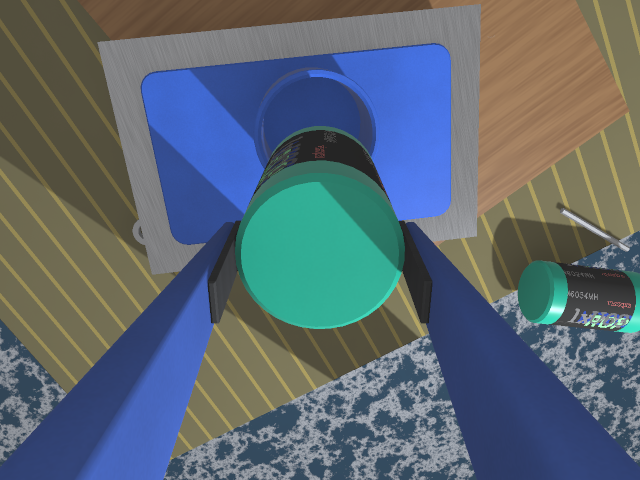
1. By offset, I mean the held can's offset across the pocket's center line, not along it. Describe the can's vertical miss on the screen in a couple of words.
Too far down
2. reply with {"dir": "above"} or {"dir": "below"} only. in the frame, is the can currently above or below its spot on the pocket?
{"dir": "below"}
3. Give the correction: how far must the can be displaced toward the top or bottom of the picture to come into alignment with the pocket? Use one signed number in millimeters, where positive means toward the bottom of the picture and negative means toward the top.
-16.9 mm
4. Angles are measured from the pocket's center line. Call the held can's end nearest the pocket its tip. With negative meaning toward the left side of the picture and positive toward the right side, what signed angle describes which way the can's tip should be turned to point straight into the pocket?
-5°
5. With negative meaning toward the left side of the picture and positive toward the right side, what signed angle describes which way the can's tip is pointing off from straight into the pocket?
+5°
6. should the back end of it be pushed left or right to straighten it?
right
